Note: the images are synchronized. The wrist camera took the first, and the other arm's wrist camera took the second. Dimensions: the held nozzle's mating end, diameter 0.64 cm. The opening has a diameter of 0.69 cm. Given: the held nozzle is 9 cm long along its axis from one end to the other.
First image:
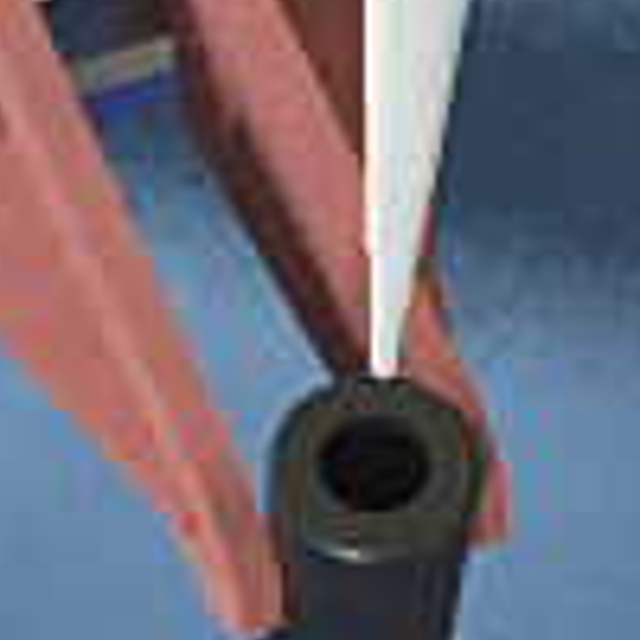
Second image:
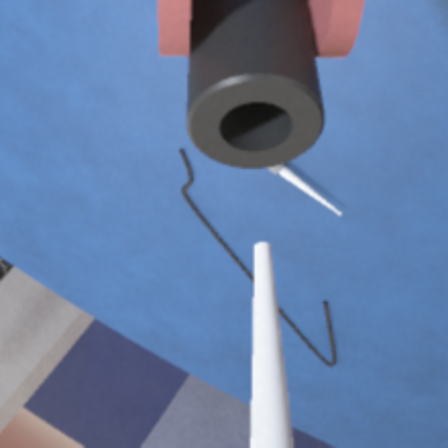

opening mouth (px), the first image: [374, 463]
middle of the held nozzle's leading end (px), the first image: [383, 367]
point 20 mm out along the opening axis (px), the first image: [387, 311]
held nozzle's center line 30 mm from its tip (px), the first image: [410, 71]
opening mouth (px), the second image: [256, 127]
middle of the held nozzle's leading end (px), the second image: [262, 246]
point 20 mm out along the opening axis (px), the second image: [266, 317]
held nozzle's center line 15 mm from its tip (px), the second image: [270, 418]
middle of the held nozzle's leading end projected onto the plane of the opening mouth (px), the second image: [255, 128]
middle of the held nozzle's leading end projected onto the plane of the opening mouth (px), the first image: [374, 464]
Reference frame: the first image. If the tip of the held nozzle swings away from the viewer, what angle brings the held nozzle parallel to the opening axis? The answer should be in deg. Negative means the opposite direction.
0
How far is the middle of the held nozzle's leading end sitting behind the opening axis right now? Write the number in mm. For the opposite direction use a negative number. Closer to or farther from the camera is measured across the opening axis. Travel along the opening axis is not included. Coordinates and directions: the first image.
-0.1
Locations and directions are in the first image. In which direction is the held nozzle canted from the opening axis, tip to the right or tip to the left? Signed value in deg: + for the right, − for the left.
0
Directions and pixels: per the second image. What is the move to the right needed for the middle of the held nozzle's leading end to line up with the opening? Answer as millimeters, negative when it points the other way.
0.0
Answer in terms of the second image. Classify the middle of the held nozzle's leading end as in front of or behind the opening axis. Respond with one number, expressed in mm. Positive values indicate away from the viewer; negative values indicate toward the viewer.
0.1
